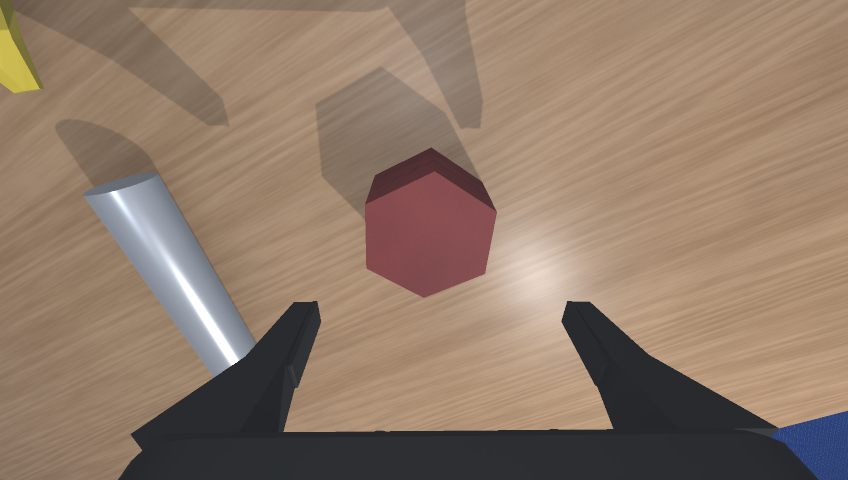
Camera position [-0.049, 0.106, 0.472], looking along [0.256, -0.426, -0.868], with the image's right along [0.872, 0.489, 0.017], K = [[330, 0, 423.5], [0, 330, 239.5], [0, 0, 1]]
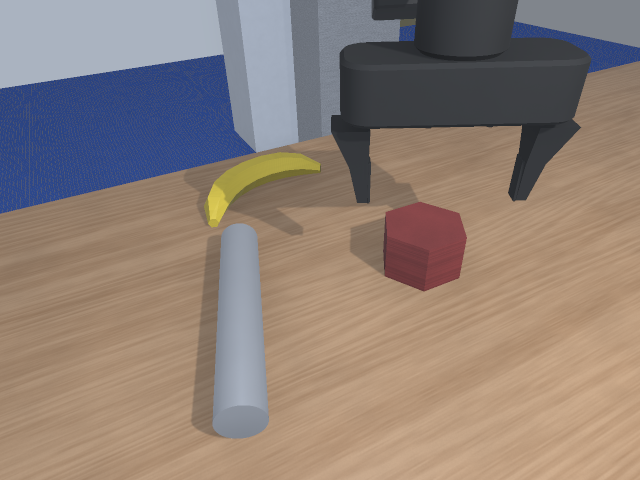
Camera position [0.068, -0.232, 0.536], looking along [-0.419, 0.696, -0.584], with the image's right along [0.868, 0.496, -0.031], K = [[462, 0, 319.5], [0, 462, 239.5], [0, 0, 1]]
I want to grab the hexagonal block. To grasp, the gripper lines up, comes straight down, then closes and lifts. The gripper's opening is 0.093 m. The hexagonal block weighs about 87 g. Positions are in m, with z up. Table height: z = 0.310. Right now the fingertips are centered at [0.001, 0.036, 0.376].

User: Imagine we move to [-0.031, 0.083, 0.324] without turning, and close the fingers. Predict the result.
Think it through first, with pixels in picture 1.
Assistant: Open fingertips: [319, 127] and [534, 130]
Their height above the table: 0.014 m
Way in: clear.
Between the pads: nothing. They close 0.006 m to the side of it.
Answer: The fingers miss it, and close on air.

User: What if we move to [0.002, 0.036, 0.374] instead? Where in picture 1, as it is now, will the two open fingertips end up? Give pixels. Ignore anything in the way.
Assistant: [323, 307] and [563, 307]

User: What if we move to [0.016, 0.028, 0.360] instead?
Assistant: [355, 310] and [564, 309]

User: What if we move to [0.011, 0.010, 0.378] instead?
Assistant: [319, 362] and [542, 361]

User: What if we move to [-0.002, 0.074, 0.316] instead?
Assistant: [373, 170] and [563, 172]

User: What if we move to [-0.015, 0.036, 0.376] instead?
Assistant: [278, 295] and [530, 295]

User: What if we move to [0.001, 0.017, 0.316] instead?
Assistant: [335, 259] and [500, 259]

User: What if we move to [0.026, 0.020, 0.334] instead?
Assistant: [374, 292] and [549, 292]

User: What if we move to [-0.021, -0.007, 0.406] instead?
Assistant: [190, 430] and [464, 428]
